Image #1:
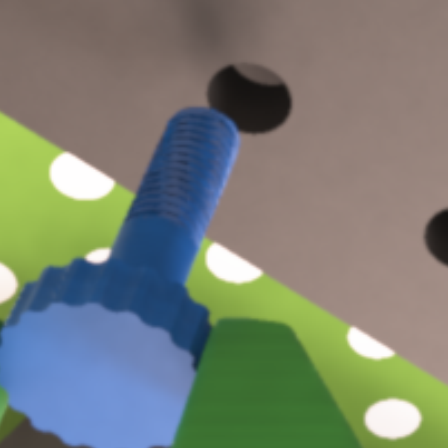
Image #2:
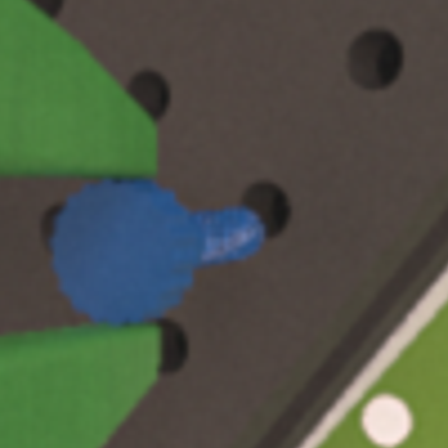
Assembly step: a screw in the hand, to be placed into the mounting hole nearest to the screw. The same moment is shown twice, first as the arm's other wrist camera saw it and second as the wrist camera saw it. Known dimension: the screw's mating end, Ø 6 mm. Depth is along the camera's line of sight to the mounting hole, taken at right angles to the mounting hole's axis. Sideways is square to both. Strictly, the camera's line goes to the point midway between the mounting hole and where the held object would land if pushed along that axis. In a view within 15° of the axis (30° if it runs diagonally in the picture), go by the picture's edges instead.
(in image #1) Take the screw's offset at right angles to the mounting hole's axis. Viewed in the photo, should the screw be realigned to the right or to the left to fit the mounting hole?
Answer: Right
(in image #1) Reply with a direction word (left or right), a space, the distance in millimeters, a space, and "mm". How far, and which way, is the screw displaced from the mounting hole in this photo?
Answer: left 2 mm
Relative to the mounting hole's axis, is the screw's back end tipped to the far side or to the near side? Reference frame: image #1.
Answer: Far side
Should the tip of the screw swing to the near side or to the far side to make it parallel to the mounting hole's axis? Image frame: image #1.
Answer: Far side
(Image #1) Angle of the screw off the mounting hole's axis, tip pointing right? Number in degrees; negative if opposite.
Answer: 1
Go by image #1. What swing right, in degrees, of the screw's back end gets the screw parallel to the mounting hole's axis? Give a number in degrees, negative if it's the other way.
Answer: 1
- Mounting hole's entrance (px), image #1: (249, 99)
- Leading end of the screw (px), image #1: (204, 134)
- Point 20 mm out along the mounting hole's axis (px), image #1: (193, 247)
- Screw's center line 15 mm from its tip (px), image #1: (150, 260)
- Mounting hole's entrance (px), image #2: (264, 210)
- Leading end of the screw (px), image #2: (240, 233)
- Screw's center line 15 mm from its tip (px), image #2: (174, 243)
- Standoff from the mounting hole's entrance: 5 mm
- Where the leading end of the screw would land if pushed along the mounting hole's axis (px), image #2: (264, 232)
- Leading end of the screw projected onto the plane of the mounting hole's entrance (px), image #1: (218, 98)
